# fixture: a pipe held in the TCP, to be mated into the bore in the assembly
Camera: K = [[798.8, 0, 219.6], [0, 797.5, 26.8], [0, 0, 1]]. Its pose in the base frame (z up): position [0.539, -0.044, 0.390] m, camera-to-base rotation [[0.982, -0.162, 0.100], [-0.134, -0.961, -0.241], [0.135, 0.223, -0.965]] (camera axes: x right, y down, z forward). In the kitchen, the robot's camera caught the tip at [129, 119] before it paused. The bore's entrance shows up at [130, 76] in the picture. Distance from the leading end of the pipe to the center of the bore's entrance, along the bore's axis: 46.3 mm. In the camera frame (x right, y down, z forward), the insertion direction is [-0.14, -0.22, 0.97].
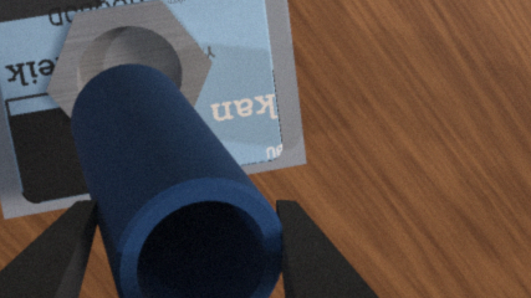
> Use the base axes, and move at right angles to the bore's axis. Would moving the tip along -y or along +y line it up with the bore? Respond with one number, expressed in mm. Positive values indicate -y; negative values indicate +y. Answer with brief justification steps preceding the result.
Move right ≈ 1.6 mm, along [1.00, -0.08, 0.00]
Move to the far side ≈ -0.6 mm, along [-0.08, -1.00, 0.00]
y: 1.6 × -0.08 + -0.6 × -1.0 = 0.5 mm
=> -0.5
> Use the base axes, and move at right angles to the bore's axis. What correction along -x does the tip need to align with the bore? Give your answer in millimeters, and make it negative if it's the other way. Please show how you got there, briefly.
Move right ≈ 1.6 mm, along [1.00, -0.08, 0.00]
Move to the far side ≈ -0.6 mm, along [-0.08, -1.00, 0.00]
x: 1.6 × 1.0 + -0.6 × -0.08 = 1.6 mm
=> -1.6
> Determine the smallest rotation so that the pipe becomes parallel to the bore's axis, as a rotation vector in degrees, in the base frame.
[0, -8, 0]
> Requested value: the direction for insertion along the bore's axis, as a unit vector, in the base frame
[0.00, 0.00, -1.00]
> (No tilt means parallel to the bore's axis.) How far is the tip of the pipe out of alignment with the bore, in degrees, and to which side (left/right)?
8 degrees, left
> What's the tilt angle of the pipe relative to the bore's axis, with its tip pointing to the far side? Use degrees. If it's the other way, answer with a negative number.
0
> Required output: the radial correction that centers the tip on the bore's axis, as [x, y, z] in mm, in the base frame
[1.6, 0.5, 0.0]
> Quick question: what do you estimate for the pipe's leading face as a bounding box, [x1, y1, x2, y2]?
[70, 63, 185, 173]
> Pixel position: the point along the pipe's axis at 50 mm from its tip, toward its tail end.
[159, 178]
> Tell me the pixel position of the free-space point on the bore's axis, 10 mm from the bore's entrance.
[130, 84]
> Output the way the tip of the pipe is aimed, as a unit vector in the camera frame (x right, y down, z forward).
[-0.27, -0.21, 0.94]
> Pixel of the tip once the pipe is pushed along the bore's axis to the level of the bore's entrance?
[126, 78]
